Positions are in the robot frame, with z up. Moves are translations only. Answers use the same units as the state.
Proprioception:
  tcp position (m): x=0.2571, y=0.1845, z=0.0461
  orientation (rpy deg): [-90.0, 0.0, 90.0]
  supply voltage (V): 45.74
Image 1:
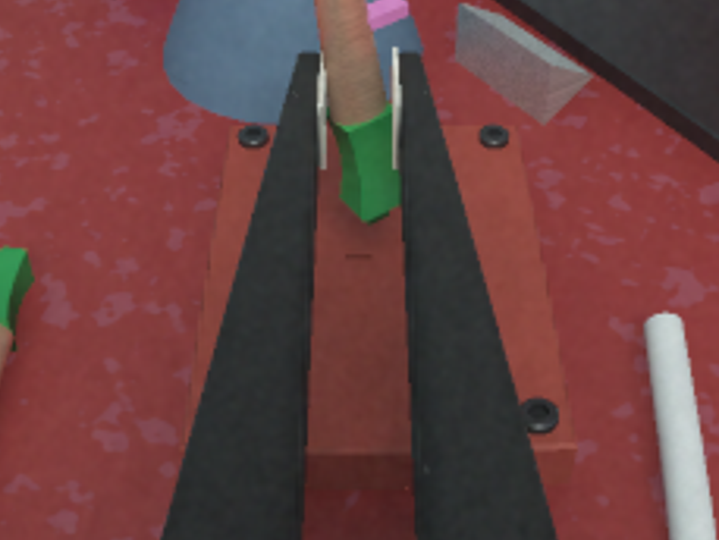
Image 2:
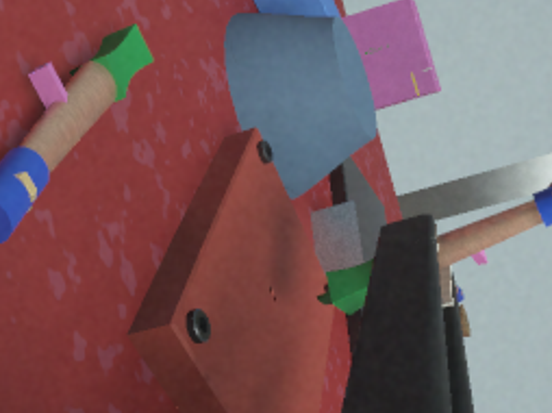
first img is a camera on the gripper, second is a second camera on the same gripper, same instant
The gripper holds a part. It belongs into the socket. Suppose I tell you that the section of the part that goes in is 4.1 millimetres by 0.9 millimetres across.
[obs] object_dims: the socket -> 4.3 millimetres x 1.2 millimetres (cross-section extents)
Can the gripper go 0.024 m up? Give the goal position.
x=0.2571, y=0.1845, z=0.0701

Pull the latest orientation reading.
[-90.0, 0.0, 90.0]
